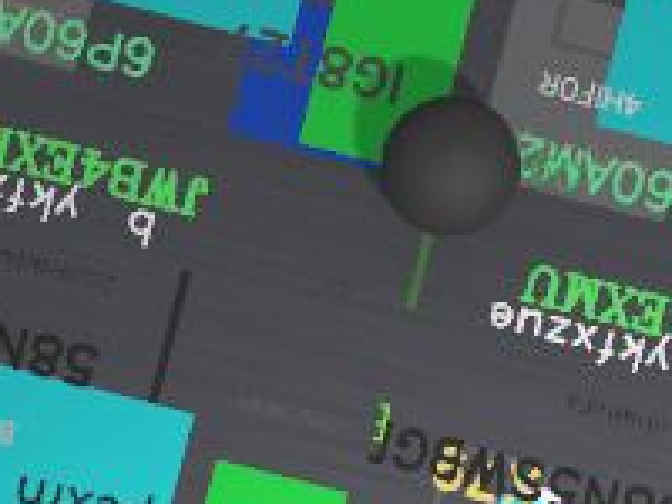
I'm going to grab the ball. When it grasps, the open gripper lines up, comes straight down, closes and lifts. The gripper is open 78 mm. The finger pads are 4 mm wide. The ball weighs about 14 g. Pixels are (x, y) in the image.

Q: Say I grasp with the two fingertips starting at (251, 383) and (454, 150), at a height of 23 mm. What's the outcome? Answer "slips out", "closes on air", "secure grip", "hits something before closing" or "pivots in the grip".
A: hits something before closing
